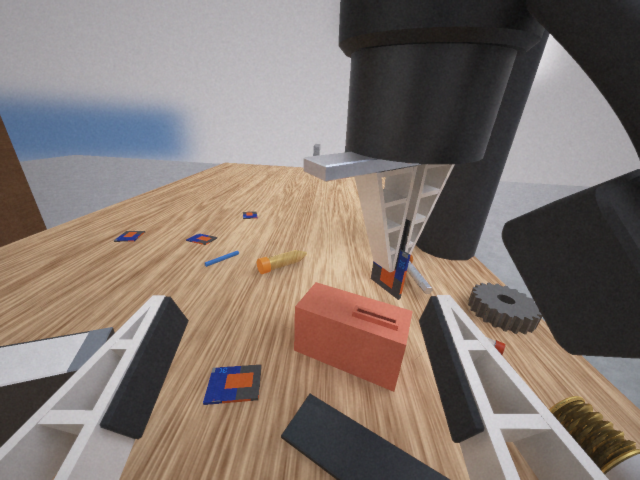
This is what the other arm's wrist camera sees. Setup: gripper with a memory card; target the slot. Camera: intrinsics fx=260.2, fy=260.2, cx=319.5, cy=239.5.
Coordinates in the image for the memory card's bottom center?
(384, 288)
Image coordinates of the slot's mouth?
(376, 315)
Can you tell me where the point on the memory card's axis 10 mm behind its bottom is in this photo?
(387, 275)
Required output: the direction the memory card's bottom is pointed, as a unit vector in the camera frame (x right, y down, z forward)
[-0.02, 0.87, 0.49]
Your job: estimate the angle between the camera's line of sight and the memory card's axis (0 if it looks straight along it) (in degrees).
51
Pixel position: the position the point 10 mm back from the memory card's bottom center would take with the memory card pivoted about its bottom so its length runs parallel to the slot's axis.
(387, 275)
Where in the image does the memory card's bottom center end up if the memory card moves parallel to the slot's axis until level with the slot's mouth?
(380, 310)
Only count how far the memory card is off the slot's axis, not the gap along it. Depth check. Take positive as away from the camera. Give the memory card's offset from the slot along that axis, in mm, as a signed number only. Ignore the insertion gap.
+6.0
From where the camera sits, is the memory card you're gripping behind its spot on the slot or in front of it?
Behind
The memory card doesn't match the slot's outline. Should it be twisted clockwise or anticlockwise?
anticlockwise
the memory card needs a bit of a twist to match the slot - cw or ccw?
ccw
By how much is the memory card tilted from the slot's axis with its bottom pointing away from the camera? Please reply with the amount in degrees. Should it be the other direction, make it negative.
+6
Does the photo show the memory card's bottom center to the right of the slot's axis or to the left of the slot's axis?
Right
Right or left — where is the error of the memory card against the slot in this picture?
Right
